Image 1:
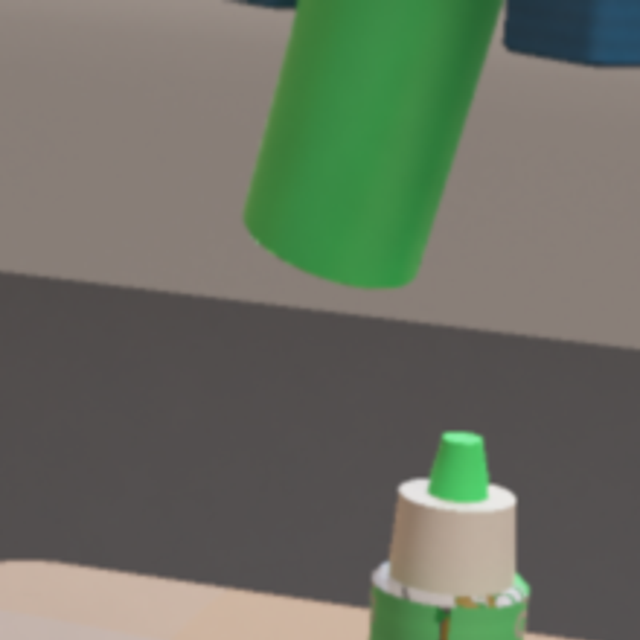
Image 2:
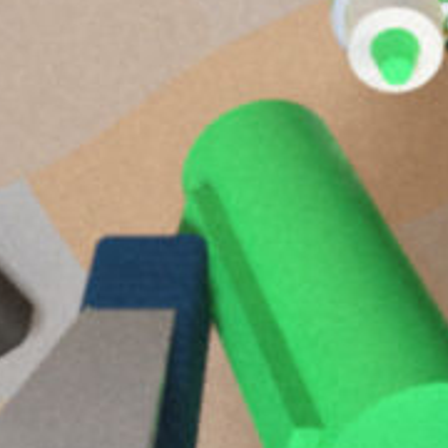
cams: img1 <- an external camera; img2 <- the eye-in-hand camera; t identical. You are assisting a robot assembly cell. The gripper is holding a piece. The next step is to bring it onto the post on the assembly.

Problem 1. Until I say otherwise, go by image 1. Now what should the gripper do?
Tilt the piece's back end 13.2 degrees left and 12.5 degrees away from the camera, pivoting on its leading end. Move the piece 12.4 mm right and 6.7 mm toward the camera. Then guide it straight on.
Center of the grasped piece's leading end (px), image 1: [330, 245]
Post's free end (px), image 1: [462, 438]
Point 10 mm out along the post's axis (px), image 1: [471, 319]
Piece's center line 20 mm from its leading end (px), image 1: [397, 14]
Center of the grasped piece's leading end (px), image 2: [259, 168]
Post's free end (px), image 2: [396, 72]
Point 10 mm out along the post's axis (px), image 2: [399, 120]
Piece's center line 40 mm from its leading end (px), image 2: [398, 437]
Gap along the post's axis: 13.8 mm
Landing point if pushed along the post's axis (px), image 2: [265, 98]
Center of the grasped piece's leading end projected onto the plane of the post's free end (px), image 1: [321, 407]
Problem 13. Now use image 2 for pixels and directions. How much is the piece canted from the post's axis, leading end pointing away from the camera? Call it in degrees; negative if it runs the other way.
-0.2
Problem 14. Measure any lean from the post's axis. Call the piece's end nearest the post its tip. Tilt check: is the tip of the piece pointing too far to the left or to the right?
left
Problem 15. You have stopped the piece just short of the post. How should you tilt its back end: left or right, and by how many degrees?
Left, 18.2°
